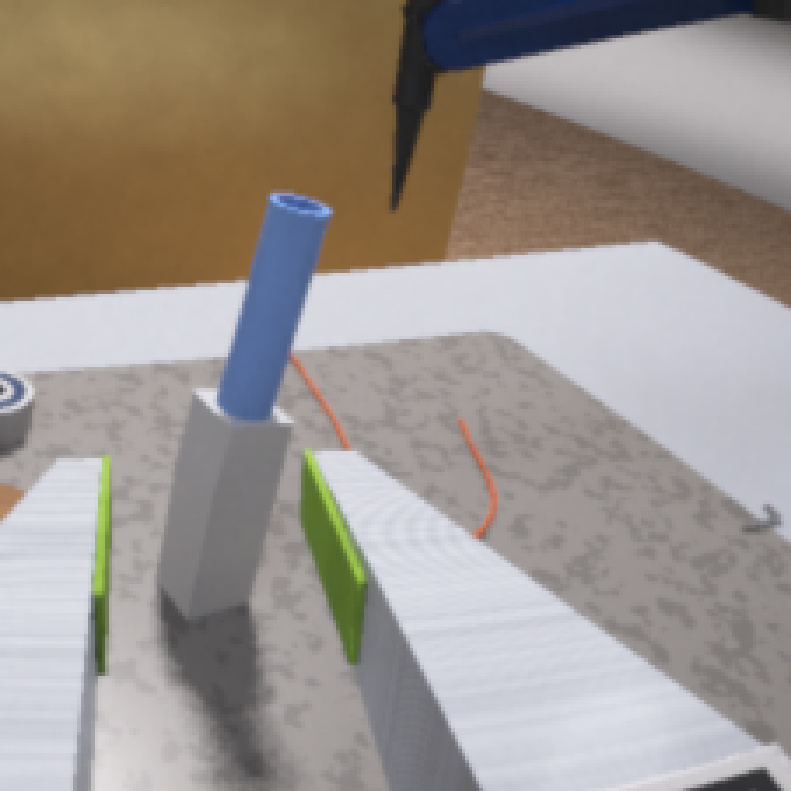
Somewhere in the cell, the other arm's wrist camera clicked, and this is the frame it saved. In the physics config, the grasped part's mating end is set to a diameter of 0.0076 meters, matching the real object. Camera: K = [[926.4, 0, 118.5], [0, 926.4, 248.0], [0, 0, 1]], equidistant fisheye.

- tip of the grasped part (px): (392, 211)
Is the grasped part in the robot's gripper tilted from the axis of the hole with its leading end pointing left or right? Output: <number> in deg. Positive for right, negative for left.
6
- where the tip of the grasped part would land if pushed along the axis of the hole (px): (383, 244)
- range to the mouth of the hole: 26.0 cm
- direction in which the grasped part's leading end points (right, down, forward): [-0.09, 0.94, 0.33]
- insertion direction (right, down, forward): [-0.20, 0.93, 0.32]
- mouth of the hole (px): (300, 203)
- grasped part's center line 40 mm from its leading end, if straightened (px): (434, 60)
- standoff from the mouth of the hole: 9.0 mm
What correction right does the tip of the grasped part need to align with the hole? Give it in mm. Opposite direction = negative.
-24.6
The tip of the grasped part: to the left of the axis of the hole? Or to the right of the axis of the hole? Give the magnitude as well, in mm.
right, 24.6 mm
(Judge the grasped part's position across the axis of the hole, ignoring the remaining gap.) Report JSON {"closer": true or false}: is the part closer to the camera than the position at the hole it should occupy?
{"closer": true}
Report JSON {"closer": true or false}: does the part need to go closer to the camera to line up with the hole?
{"closer": false}
